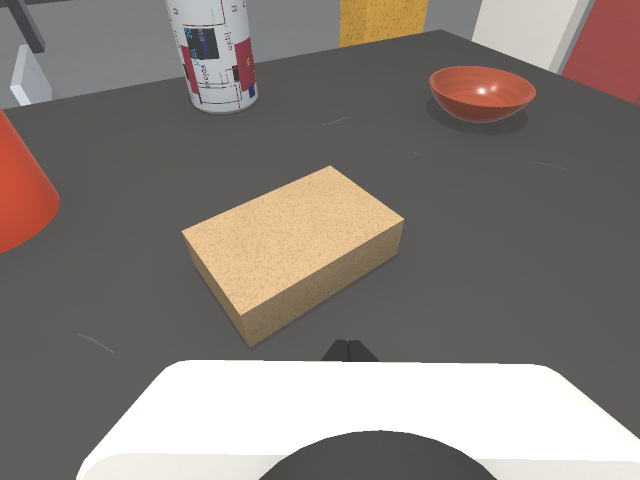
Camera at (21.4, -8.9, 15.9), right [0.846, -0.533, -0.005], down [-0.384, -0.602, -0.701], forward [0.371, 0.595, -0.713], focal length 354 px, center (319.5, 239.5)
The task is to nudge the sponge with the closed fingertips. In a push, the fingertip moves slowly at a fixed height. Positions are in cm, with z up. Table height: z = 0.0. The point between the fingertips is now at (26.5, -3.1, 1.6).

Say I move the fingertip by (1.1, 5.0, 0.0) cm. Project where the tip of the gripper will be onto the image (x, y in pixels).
(310, 261)

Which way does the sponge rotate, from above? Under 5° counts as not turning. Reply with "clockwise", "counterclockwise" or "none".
none
